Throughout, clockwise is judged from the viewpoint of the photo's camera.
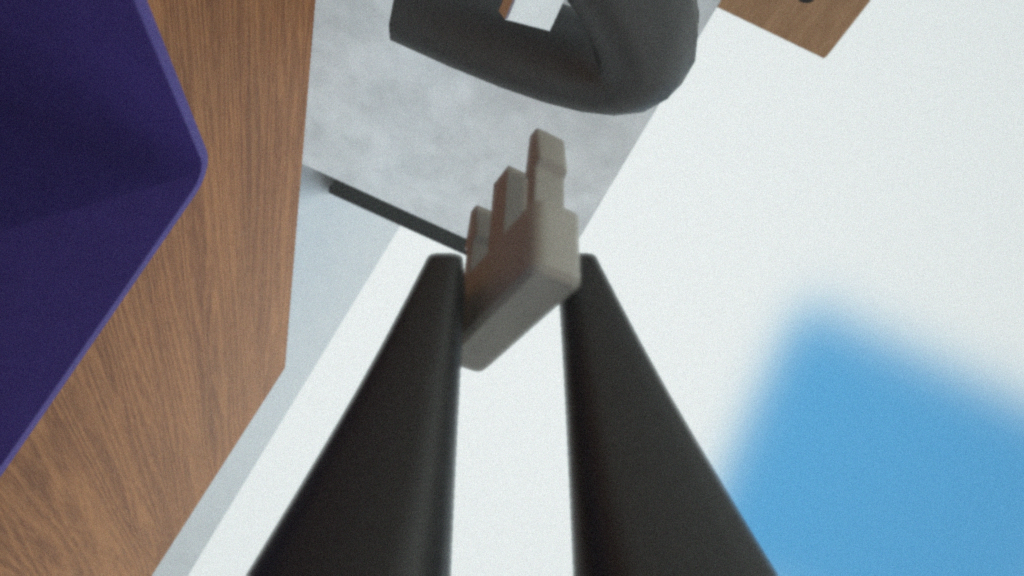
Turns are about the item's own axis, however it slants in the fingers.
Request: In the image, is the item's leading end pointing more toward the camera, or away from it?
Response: Away
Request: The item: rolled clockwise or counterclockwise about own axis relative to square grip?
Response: Clockwise
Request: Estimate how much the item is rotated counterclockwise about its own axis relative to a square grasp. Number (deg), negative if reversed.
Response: -30
